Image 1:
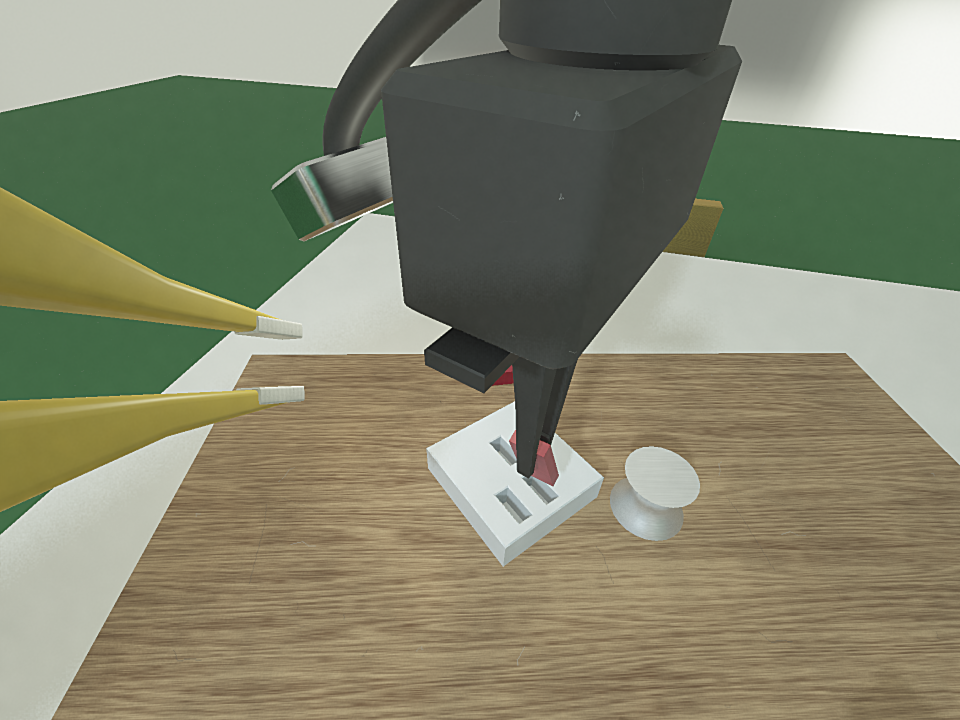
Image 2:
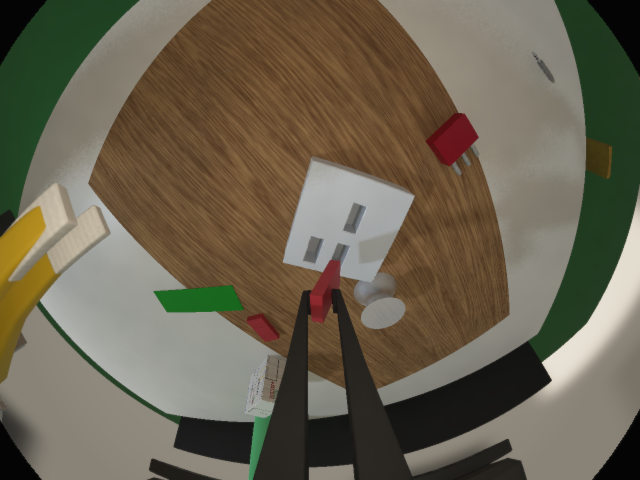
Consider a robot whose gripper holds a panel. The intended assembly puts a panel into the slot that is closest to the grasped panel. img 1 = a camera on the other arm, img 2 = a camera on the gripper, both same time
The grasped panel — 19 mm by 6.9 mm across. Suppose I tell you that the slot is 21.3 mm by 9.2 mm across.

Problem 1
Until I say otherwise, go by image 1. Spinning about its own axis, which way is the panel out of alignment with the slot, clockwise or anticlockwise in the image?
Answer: It's out anticlockwise.

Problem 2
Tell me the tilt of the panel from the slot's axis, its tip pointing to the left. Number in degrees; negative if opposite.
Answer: -11.3

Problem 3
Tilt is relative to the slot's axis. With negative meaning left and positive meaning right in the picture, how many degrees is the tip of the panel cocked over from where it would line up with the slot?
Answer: 11.3°

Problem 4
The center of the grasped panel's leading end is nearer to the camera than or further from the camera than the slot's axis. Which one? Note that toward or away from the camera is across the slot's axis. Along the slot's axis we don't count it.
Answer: nearer

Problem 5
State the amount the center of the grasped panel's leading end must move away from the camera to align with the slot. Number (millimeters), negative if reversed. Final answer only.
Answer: 4.4

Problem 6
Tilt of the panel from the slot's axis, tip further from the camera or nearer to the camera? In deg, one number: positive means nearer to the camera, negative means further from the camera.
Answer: -17.1

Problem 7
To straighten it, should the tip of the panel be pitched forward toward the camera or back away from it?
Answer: The tip should be pitched forward toward the camera.
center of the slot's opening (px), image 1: (540, 486)
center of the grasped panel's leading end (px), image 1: (540, 473)
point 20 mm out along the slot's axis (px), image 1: (544, 465)
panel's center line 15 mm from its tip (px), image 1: (536, 462)
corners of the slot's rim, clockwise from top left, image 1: (522, 477), (534, 469), (559, 495), (546, 504)
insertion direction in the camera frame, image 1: [-0.03, 0.75, 0.66]
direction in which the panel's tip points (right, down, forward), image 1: [0.24, 0.56, 0.80]
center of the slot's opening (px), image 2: (339, 257)
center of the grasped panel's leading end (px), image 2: (335, 272)
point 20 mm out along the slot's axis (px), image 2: (342, 273)
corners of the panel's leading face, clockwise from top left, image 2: (330, 259), (340, 260), (340, 284), (330, 283)
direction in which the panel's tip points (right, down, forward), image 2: [0.32, -0.40, 0.86]
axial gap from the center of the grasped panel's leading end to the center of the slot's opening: 18.1 mm
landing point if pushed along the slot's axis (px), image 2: (333, 257)
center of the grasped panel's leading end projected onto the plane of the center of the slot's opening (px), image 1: (536, 492)

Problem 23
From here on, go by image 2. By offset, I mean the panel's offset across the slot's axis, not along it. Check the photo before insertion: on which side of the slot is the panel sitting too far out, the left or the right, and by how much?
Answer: The left, 4.6 mm

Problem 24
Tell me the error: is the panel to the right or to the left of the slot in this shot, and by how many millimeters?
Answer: To the left, 4.6 millimeters

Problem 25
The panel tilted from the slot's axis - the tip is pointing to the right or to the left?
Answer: right

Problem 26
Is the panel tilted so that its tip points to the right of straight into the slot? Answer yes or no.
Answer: yes

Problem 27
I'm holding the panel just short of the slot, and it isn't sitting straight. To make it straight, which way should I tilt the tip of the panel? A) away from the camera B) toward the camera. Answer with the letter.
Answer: B

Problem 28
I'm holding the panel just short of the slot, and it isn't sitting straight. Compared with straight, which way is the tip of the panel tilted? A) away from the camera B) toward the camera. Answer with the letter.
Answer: A
